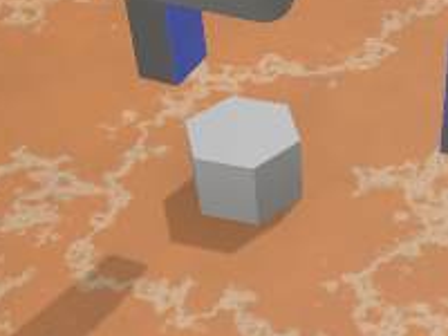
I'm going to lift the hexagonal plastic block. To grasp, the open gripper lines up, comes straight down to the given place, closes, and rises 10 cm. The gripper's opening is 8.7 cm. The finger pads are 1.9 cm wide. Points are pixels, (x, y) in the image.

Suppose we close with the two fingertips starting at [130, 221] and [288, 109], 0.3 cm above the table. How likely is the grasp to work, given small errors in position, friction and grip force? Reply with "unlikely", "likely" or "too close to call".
too close to call
